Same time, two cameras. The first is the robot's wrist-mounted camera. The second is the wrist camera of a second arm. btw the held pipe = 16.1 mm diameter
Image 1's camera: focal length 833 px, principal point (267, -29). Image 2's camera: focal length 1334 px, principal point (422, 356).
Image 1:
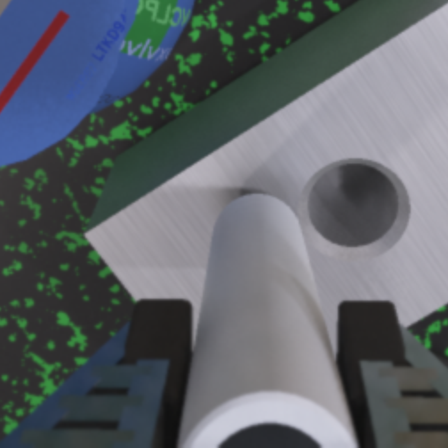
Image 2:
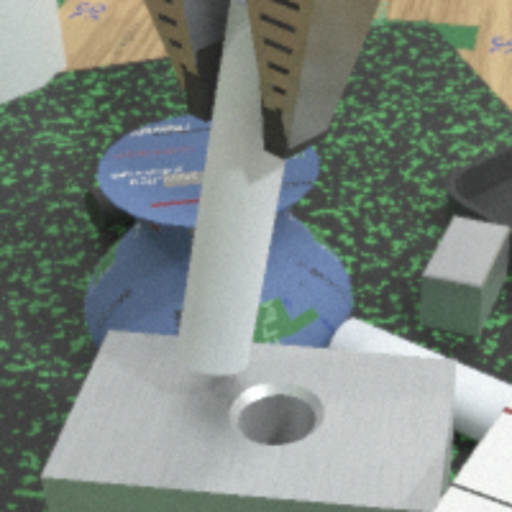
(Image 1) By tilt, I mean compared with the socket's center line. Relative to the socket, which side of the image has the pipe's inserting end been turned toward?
Left
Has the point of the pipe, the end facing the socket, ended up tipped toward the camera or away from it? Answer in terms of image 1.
Away from it
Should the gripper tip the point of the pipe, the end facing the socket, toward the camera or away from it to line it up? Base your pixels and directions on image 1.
Toward the camera
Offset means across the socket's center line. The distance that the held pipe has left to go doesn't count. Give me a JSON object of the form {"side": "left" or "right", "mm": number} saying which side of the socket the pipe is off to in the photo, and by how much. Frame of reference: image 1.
{"side": "left", "mm": 18}
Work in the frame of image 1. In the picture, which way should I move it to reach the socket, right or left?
right
